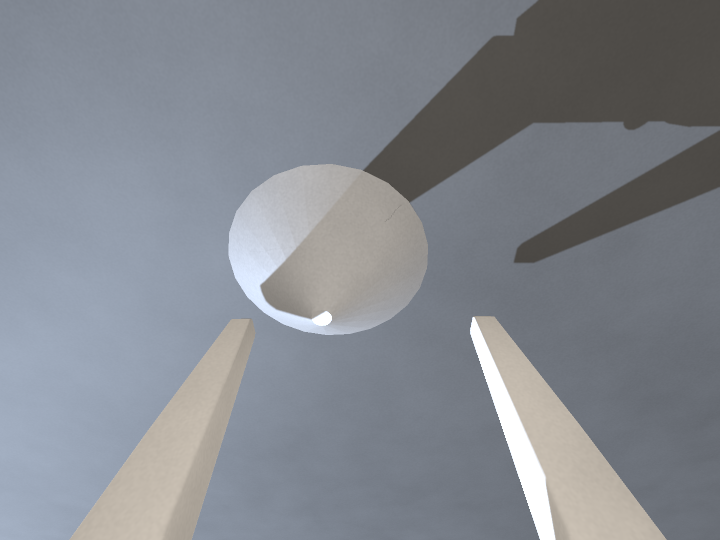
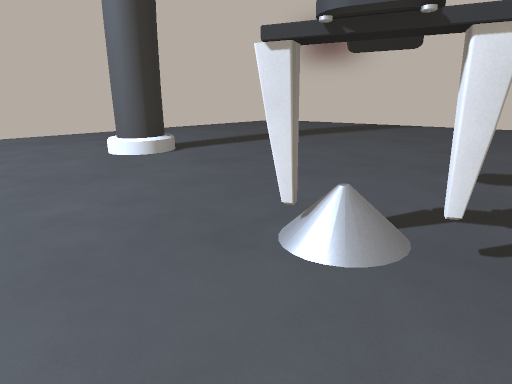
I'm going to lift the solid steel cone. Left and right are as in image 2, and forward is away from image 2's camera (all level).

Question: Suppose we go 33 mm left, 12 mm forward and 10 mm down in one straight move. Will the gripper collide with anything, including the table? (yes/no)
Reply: yes
